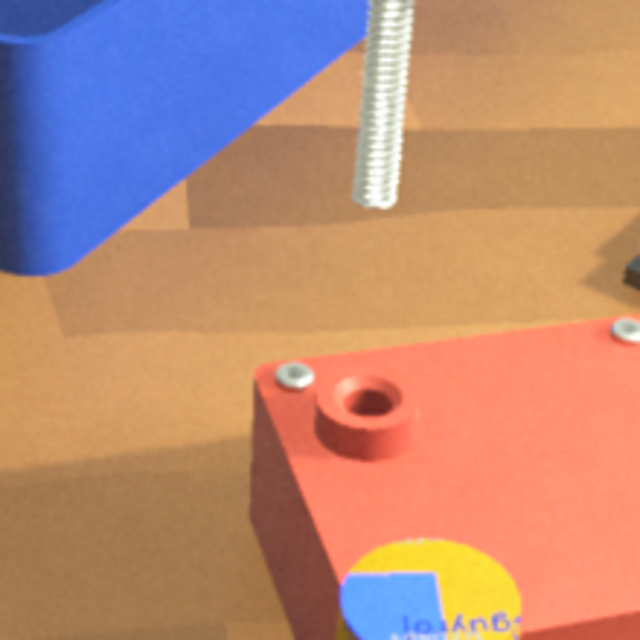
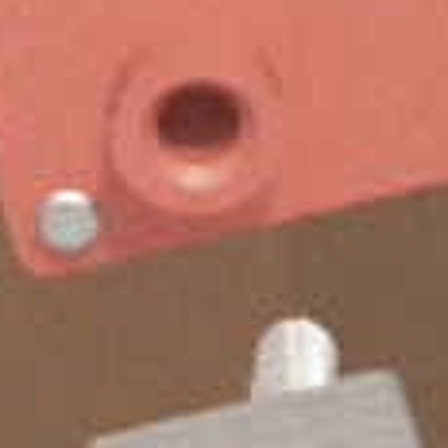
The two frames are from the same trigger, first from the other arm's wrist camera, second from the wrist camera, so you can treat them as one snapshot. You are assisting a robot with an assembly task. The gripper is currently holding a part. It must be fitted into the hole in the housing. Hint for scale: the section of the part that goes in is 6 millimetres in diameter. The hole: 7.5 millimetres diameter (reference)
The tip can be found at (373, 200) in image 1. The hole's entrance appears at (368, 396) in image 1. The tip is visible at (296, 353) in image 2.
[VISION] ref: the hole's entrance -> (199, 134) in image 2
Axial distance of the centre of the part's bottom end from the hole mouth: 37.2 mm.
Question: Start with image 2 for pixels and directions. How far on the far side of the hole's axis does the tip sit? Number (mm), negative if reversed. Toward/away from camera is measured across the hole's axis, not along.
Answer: 3
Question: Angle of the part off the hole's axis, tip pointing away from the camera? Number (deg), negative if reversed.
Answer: 3
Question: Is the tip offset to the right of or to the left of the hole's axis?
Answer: Right
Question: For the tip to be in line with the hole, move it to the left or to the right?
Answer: Left
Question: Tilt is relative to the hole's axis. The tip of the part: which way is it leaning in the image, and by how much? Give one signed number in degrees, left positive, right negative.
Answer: -7°
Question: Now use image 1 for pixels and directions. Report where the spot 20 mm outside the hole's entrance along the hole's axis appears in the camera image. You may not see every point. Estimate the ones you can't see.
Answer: (376, 284)
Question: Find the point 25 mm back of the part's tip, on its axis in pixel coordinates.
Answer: (389, 24)
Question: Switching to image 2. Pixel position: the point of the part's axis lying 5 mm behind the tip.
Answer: (294, 385)
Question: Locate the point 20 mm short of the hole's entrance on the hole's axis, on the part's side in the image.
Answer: (212, 233)
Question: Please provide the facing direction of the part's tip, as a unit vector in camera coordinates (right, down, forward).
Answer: [0.15, -0.44, 0.88]
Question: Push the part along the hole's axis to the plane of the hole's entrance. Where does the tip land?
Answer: (259, 151)
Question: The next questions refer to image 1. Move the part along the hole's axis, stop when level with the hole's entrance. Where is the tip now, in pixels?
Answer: (357, 417)
